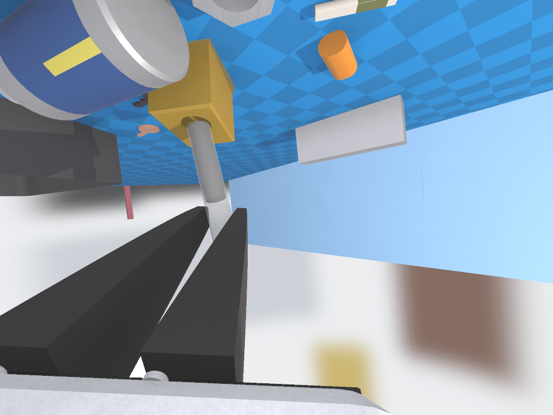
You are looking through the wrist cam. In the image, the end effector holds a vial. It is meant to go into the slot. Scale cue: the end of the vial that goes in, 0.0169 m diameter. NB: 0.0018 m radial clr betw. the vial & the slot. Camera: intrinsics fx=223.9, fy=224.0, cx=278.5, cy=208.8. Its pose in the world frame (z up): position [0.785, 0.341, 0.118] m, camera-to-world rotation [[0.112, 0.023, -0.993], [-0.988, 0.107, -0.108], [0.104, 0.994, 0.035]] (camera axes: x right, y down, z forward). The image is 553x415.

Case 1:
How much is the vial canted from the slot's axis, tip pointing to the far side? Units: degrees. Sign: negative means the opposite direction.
4.4

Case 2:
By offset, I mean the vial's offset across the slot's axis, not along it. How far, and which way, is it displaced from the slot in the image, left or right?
2 mm right

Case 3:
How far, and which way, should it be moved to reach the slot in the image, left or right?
2 mm left

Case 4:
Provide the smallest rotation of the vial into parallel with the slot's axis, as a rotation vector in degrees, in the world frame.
[-10, -2, 2]

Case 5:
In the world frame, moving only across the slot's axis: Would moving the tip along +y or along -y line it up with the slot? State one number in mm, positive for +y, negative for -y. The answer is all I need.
2

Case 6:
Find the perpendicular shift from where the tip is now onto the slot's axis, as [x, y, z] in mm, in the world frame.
[-0.1, 1.7, 0.0]

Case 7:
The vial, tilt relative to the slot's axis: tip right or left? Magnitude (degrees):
9.9° left

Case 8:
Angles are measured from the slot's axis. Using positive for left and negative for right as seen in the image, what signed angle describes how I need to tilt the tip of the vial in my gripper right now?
-9.9°
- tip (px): [198, 126]
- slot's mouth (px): [196, 124]
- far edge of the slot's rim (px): [196, 131]
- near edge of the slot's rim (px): [195, 117]
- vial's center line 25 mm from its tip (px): [205, 156]
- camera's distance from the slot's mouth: 19.3 cm
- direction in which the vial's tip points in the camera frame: [-0.27, -0.95, 0.16]
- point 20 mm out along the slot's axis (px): [196, 149]
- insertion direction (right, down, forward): [-0.09, -0.98, 0.15]
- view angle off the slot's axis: 60.5°
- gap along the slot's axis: 2 mm
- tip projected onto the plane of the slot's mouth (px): [198, 124]
